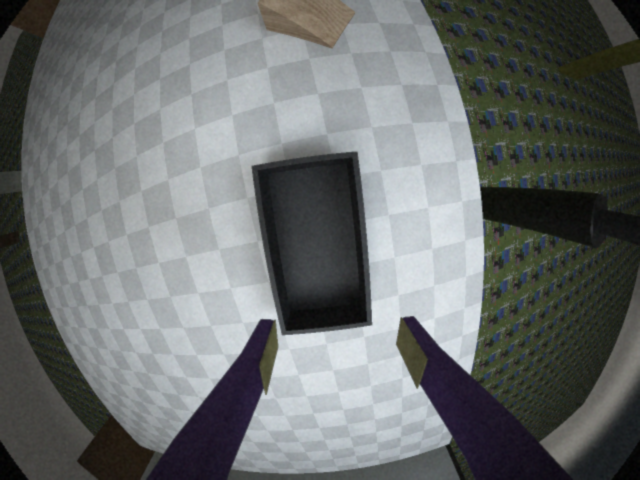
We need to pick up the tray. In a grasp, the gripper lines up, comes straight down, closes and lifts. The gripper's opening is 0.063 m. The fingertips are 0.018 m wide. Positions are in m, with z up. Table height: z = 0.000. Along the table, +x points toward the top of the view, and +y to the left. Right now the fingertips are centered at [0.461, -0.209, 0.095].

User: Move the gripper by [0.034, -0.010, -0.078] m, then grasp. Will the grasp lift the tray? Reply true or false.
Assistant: true
